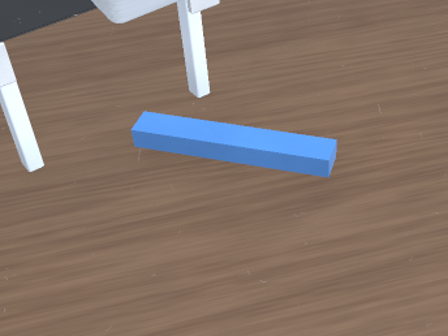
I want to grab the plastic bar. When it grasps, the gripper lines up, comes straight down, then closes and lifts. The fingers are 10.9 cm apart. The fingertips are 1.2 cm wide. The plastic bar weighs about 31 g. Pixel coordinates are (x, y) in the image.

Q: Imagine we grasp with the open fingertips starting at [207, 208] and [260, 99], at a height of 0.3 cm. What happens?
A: It's held firmly, and lifts cleanly.
